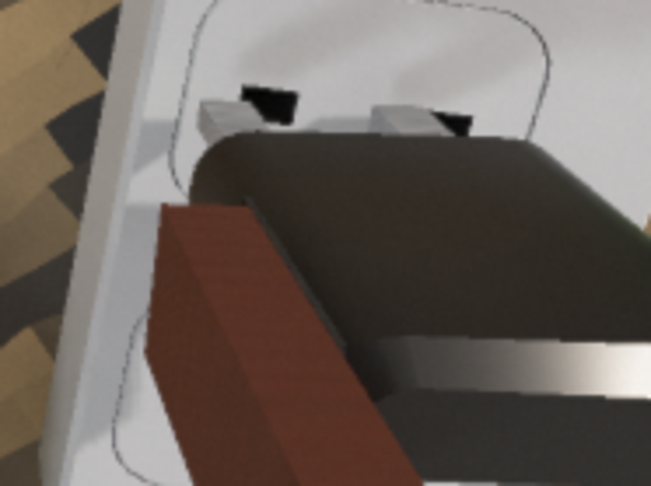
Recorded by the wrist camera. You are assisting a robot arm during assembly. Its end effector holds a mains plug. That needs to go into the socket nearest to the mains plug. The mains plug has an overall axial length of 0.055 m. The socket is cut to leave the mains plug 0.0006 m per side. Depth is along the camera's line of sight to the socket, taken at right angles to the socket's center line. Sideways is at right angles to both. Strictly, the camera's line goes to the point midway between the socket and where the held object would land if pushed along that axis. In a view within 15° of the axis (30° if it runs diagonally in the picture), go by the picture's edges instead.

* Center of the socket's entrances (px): (352, 117)
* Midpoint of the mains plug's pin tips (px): (306, 114)
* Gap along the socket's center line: 0.0040 m
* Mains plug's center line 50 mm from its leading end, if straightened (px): (490, 389)
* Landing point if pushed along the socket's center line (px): (297, 100)
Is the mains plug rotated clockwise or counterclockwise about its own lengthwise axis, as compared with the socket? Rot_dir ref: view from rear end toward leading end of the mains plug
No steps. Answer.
Counterclockwise
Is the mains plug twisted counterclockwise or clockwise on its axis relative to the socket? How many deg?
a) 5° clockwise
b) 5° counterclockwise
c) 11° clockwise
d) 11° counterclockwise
b
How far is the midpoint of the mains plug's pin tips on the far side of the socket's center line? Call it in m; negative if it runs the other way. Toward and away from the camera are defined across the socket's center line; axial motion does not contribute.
-0.0059
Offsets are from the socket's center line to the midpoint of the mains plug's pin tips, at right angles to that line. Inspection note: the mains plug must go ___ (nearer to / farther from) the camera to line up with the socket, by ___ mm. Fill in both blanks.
Farther from, 5.9 mm
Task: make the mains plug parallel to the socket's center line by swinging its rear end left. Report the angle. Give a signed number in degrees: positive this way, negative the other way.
+4
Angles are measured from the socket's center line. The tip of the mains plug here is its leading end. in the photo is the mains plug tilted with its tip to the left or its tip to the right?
left
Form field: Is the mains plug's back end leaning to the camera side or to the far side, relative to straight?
The back end leans 4° to the far side.
